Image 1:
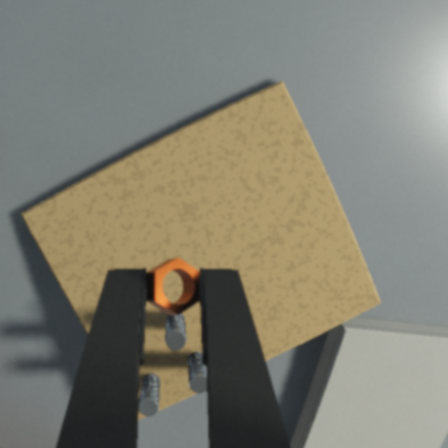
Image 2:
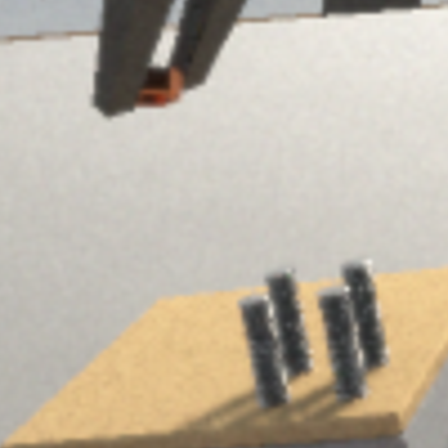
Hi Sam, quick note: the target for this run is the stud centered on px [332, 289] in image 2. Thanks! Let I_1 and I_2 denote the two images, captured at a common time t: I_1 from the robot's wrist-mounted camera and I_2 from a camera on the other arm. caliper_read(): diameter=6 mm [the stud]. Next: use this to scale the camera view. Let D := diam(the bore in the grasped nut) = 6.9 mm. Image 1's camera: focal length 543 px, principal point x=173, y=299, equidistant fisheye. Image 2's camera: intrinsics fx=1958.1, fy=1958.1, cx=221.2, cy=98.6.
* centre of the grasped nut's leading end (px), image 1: x=167, y=286
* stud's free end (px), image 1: x=148, y=407
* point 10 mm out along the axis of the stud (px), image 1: x=146, y=424
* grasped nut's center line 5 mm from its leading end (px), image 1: x=178, y=286
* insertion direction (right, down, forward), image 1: [0.00, -0.24, 0.97]
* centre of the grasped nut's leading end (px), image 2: x=153, y=99
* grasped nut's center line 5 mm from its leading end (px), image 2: x=152, y=74
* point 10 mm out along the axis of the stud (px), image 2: x=321, y=234
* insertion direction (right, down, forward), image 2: [0.20, 0.97, 0.16]
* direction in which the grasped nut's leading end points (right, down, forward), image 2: [0.03, 0.95, -0.30]
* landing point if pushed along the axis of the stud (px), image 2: x=188, y=269
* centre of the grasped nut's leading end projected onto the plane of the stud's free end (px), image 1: x=168, y=258
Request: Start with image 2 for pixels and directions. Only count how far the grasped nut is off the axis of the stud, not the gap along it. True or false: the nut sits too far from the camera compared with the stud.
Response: True
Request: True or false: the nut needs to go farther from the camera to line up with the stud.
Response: False
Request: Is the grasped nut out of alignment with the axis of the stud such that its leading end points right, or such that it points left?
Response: left
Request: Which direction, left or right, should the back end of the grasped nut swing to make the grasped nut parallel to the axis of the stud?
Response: left
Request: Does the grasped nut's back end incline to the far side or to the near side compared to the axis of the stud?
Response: far side
